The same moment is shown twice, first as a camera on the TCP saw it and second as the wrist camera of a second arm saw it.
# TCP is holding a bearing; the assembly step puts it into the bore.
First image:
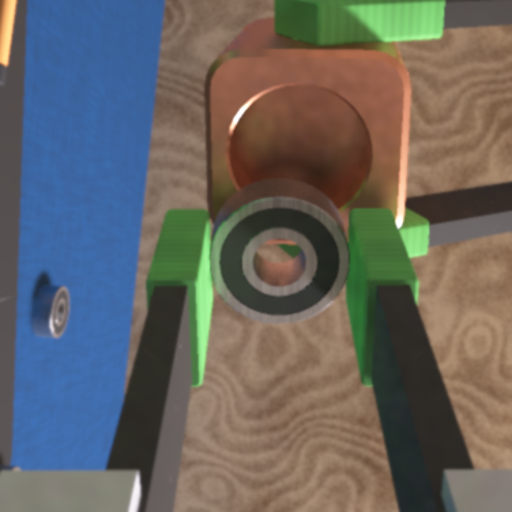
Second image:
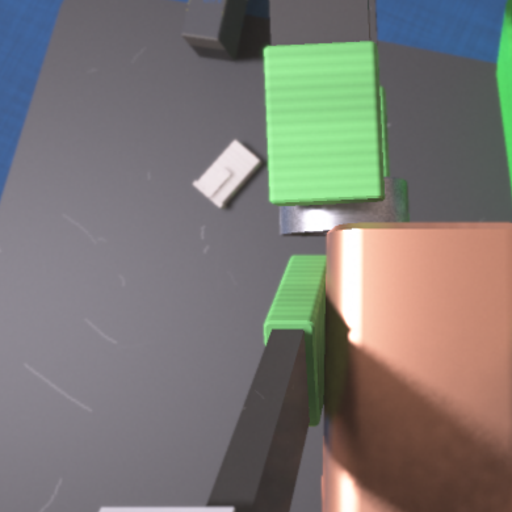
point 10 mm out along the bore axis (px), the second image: x=429, y=194
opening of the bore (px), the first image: x=298, y=155
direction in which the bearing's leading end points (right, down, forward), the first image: [0.00, -0.37, 0.93]
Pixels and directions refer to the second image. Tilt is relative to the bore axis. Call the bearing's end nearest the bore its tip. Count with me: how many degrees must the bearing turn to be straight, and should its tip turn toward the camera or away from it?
5.1 degrees, toward the camera.
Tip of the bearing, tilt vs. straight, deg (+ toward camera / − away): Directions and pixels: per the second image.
-5.1°
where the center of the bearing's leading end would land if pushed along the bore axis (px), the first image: x=279, y=237
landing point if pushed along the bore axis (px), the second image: x=345, y=239
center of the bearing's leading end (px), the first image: x=278, y=240
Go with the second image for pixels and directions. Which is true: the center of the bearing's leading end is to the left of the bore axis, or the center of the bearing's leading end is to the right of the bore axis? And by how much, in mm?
19.3 mm left
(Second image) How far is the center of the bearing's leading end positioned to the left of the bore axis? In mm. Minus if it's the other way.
19.3
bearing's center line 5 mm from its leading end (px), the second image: x=344, y=211
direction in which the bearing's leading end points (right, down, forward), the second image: [0.05, 1.00, -0.04]
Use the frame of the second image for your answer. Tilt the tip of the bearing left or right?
Left
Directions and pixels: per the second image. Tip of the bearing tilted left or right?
Right
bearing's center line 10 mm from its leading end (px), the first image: x=279, y=260
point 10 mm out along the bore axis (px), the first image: x=296, y=168
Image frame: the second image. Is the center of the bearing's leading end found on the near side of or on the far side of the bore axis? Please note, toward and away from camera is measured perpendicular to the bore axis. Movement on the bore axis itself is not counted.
far side
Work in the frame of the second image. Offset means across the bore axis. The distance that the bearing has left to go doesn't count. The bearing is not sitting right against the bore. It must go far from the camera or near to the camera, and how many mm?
Near to the camera, by 5.0 mm.
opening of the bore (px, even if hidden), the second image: x=429, y=237
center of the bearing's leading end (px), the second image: x=345, y=232
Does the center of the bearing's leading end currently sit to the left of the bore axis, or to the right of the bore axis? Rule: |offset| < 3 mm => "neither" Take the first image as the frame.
neither
